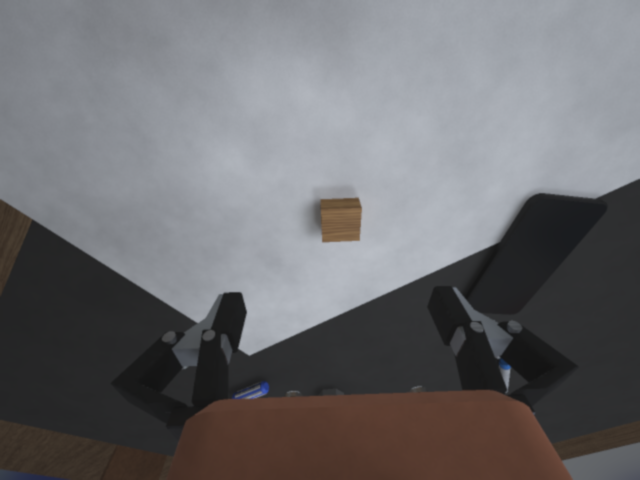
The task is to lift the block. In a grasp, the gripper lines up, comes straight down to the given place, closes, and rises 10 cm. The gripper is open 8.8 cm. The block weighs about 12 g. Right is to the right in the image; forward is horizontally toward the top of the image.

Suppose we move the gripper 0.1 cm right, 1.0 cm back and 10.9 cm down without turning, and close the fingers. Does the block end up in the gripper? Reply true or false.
true

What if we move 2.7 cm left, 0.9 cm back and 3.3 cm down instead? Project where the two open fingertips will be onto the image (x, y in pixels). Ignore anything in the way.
[213, 269] and [361, 265]

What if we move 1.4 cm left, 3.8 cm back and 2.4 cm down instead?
[241, 313] and [379, 309]

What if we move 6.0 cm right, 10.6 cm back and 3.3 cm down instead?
[348, 356] and [455, 352]

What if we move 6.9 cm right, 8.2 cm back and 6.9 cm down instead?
[355, 302] and [455, 299]

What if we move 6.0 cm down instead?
[263, 230] and [396, 227]

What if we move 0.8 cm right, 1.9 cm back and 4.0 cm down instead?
[274, 272] and [411, 269]
